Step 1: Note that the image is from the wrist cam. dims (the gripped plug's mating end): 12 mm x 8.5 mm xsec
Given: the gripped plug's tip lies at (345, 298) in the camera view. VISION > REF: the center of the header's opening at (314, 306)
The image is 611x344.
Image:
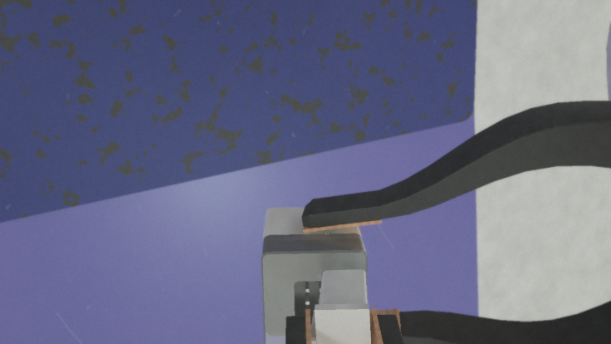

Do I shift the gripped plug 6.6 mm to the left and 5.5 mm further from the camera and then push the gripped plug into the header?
No. Swing the gripped plug's tail end 6.0° to the right and 7.3° further from the camera, pivoting on its tip. Twist it 3.6° clockwise, as seen from its tail end. Then make that move, and slide it straight in.
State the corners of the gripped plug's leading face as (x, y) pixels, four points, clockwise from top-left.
(322, 269), (365, 268), (368, 326), (326, 326)
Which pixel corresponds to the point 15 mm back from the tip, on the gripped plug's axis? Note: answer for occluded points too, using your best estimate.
(344, 337)
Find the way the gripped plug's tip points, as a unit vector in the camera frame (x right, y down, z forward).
[0.11, -0.12, 0.99]
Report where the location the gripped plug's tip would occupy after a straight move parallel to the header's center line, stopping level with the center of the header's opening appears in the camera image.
(342, 280)
